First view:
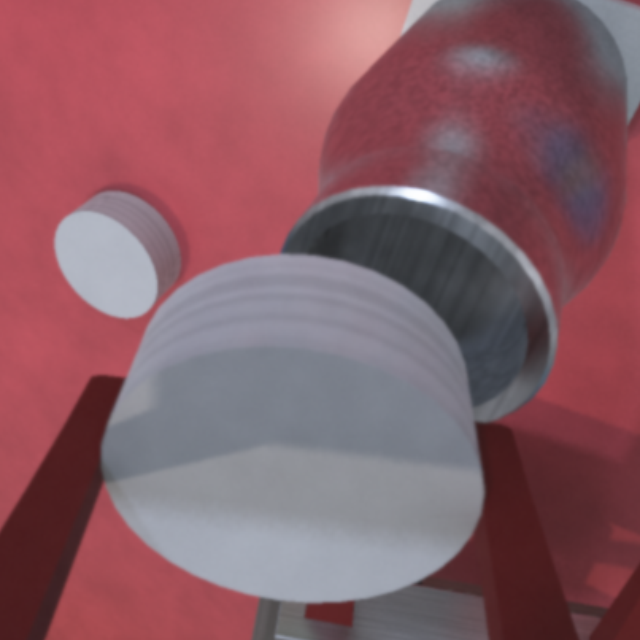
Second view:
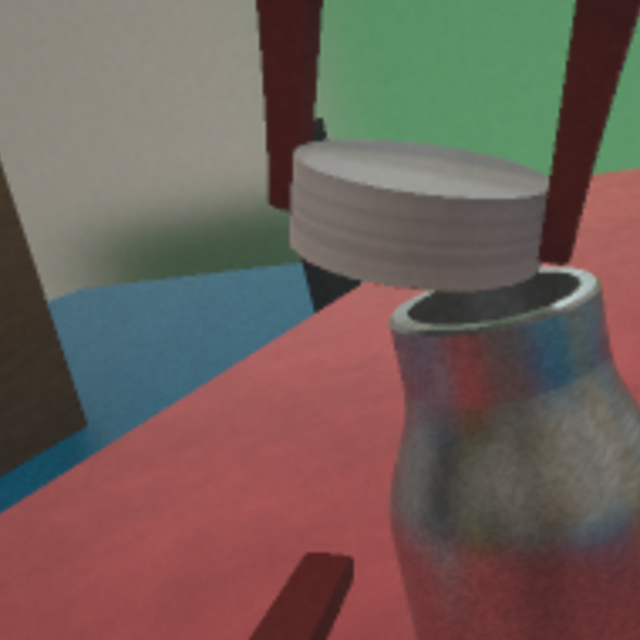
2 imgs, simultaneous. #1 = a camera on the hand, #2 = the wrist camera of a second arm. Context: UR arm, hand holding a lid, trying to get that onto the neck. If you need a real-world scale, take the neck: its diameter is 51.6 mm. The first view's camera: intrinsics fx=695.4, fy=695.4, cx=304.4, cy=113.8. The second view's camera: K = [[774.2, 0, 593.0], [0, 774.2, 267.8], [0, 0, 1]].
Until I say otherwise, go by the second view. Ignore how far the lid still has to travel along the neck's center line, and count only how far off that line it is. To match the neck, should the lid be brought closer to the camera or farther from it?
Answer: Farther

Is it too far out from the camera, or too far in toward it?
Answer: Too far in toward the camera, 3 mm.

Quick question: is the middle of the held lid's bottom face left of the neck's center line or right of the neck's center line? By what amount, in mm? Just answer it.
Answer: left, 15 mm

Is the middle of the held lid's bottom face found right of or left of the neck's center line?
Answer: left

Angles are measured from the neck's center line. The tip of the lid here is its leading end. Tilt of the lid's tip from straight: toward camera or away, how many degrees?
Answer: Away, 7.2°

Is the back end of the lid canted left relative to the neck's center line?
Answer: no

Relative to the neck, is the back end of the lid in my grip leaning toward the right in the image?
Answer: Yes

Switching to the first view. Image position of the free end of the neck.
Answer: (404, 317)

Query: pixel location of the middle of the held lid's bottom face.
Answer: (300, 385)

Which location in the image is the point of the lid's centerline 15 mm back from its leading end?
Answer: (291, 462)

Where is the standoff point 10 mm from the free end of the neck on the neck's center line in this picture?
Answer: (388, 354)

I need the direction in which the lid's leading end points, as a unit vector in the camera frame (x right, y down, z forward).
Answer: [0.09, -0.44, 0.89]

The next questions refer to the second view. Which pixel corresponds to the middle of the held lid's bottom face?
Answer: (420, 248)

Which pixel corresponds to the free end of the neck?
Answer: (495, 295)

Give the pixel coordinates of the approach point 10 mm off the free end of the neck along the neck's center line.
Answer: (487, 255)

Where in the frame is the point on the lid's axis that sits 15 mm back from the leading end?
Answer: (426, 184)

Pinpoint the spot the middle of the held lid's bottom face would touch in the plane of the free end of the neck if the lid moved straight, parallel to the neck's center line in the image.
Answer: (433, 311)

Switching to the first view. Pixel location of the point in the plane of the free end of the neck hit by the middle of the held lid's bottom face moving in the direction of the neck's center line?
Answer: (332, 328)
